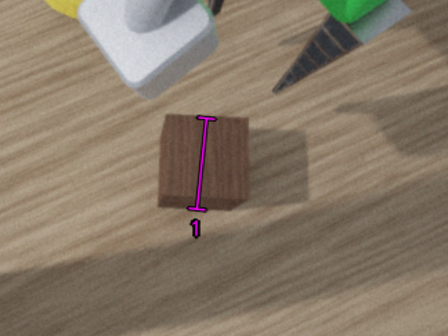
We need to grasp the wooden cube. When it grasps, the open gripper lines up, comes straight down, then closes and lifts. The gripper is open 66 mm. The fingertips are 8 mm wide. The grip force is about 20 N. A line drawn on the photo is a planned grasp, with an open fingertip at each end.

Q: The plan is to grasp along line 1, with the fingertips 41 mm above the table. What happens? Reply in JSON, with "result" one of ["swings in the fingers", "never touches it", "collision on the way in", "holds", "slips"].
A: {"result": "holds"}
